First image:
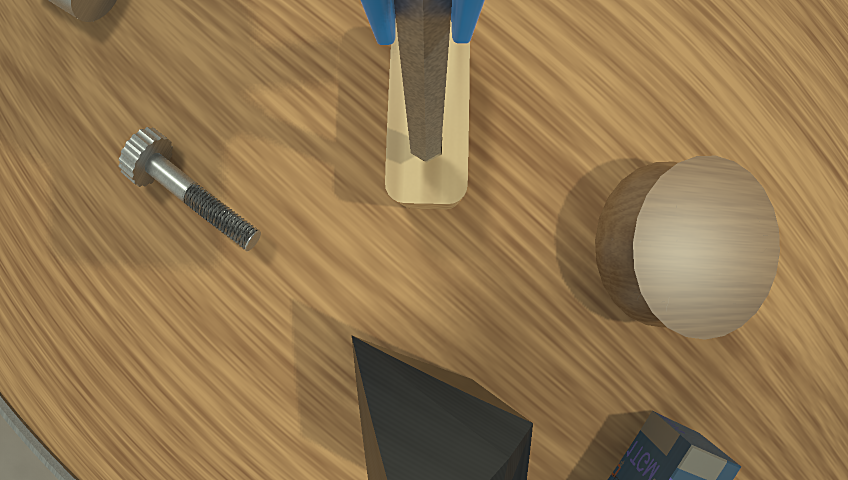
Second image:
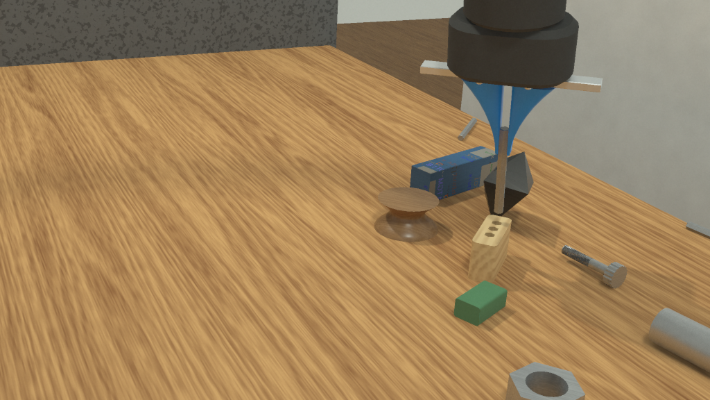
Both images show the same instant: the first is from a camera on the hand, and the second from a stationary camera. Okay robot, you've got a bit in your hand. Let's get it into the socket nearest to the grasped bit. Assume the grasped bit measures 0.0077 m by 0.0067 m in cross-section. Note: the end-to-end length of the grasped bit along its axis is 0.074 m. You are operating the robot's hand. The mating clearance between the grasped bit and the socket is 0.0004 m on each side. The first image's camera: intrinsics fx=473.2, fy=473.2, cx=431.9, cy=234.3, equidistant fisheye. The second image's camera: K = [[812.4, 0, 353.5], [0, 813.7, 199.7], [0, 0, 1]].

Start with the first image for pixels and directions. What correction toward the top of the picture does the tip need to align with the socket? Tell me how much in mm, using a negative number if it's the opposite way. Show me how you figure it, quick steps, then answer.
Tip at (425, 145), socket at (426, 145)
Gap along the axis ≈ 9.3 mm
Pushed straight in, it lands at (426, 152)
Its miss has a component of 6.8 px toward the bottom of the picture
Scale that way ≈ 4.01 px/mm
Offset = 6.8 / 4.01 = 1.7 mm
So: +1.7
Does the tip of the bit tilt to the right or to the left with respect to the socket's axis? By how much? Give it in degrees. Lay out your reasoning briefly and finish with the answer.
Tip at (425, 145)
50 mm back along its center line: (423, 15)
If it were straight, that would be at (413, 74)
The difference has a component of 9.3 px to the right
At about 8.05 px/mm, that's 9.3 / 8.05 = 1.2 mm
Its upper end leans asin(1.2 / 50) = 1° that way, so its tip points to the left
So: left, 1°
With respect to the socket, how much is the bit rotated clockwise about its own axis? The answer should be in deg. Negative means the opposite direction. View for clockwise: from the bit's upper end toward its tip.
-3
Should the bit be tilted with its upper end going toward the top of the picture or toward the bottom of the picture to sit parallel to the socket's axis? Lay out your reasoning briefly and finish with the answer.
Tip at (425, 145)
50 mm back along its center line: (423, 15)
If it were straight, that would be at (413, 74)
The difference has a component of 61.1 px toward the top of the picture
At about 7.26 px/mm, that's 61.1 / 7.26 = 8.4 mm
Its upper end leans asin(8.4 / 50) = 10° that way, so its tip points toward the bottom of the picture
So: down
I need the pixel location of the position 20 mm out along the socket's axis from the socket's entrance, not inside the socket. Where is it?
(424, 128)
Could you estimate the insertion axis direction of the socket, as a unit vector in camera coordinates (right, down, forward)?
[0.02, -0.01, 1.00]
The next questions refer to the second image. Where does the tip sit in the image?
(498, 211)
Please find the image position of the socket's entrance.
(496, 223)
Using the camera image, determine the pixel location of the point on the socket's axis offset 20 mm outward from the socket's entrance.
(499, 200)
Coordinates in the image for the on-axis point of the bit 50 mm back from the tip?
(502, 156)
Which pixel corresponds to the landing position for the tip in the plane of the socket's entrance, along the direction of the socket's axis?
(497, 222)
